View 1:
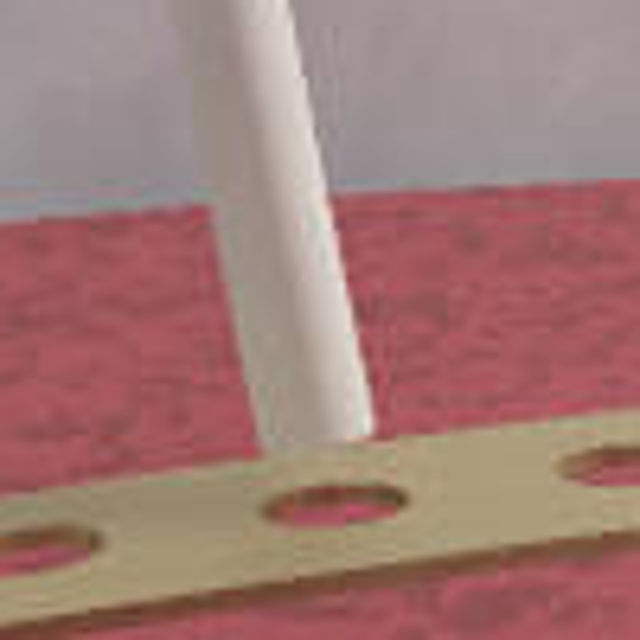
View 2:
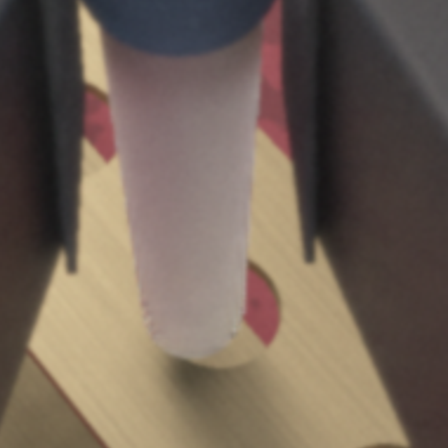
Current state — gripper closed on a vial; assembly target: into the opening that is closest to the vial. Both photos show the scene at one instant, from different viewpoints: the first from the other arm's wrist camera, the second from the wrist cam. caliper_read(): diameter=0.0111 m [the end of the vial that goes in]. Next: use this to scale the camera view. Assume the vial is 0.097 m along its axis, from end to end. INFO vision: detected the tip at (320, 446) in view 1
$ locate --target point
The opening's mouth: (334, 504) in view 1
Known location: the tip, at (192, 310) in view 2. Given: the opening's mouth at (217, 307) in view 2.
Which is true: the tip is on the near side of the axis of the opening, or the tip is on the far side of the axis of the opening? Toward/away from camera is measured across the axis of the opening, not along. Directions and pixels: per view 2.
near side

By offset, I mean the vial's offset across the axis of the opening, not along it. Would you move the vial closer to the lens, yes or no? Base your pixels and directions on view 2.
No

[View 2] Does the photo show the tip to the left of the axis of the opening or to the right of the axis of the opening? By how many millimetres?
left, 2.6 mm

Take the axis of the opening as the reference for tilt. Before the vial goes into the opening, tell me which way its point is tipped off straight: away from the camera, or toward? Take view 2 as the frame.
Away

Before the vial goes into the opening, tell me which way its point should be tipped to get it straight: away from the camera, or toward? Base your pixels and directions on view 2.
Toward
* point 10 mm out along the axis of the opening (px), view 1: (326, 403)
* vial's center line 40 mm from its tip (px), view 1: (235, 40)
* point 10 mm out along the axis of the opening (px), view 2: (227, 265)
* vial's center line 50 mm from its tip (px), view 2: (186, 152)
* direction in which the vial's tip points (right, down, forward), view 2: [-0.03, 0.39, 0.92]
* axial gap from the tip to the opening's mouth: 4.7 mm
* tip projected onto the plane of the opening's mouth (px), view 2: (188, 329)
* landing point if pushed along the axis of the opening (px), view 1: (323, 492)

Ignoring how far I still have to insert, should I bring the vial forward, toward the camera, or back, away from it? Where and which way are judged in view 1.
I should bring it forward.

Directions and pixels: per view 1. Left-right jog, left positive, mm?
-1.0 mm
